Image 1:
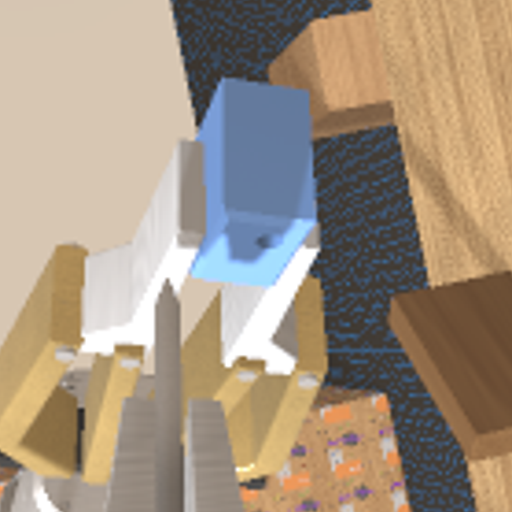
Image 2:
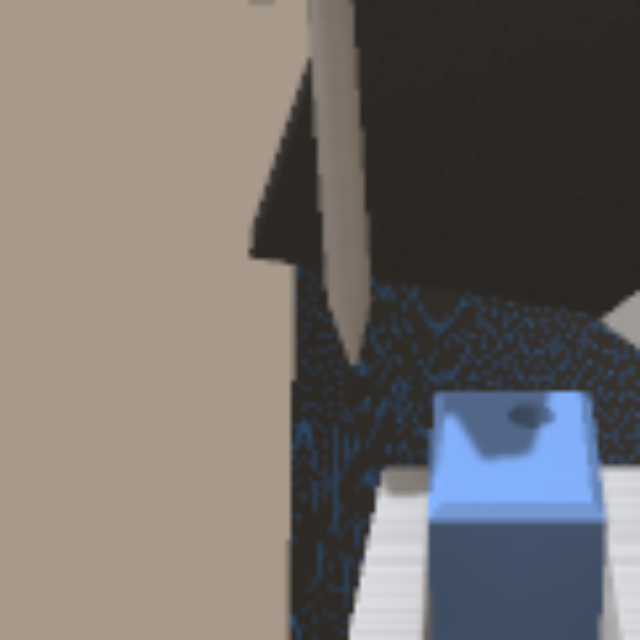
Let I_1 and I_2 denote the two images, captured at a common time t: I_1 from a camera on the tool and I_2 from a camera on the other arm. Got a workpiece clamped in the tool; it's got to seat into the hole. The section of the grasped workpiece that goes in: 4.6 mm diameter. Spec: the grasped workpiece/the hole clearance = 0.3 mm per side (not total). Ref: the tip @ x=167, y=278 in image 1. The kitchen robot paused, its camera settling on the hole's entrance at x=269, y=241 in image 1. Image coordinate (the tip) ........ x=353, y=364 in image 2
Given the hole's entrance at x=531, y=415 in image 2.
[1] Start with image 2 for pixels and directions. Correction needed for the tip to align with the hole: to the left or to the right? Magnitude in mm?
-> Right, 19.0 mm
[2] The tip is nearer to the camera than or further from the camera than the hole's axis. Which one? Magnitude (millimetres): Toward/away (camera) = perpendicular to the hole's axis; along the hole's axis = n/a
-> Nearer, 3.5 mm
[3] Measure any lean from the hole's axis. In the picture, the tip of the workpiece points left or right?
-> right
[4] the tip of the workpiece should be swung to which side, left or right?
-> left
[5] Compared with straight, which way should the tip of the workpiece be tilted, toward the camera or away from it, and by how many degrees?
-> Away from the camera, 17°
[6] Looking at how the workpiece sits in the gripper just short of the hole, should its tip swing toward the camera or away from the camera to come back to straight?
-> Its tip should swing 17° away from the camera.
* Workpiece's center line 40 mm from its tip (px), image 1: x=169, y=451
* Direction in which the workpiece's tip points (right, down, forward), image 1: [0.00, -0.71, 0.70]
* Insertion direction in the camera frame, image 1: [0.02, -0.89, 0.45]
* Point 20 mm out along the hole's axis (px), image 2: x=535, y=249
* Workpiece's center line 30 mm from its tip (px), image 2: x=334, y=72
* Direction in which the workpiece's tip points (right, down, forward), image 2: [0.05, 0.97, 0.22]
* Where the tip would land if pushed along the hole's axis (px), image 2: x=356, y=433
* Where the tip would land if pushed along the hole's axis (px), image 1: x=167, y=239
